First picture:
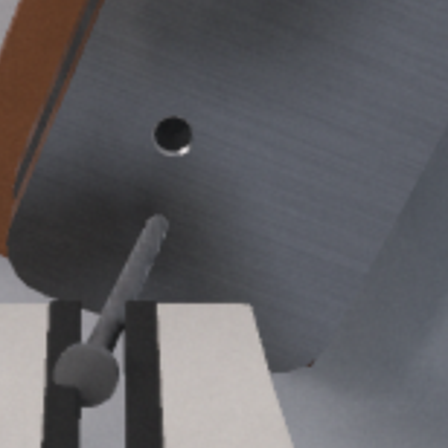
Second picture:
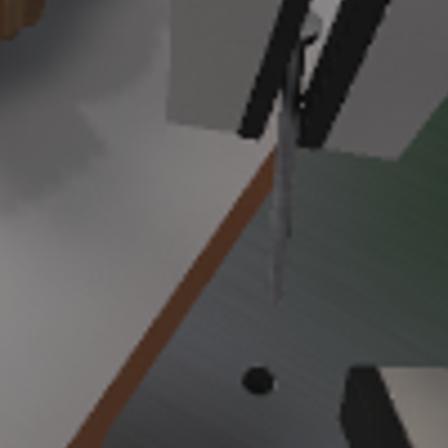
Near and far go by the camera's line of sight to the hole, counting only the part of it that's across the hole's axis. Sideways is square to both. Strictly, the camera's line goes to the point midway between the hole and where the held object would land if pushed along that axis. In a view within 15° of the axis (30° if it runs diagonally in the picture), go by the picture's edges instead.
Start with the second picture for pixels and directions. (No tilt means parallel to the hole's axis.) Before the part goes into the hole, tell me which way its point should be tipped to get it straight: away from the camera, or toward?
Away
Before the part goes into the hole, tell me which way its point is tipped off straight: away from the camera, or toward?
Toward
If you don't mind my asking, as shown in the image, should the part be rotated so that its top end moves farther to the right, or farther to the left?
Its top end should move 11° farther to the right.
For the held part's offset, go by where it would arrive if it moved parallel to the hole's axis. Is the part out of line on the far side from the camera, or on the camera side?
On the camera side, 1.2 mm.
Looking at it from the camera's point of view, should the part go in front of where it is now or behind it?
behind
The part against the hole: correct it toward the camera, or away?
away
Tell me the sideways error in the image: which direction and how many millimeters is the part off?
Left, 1.4 mm
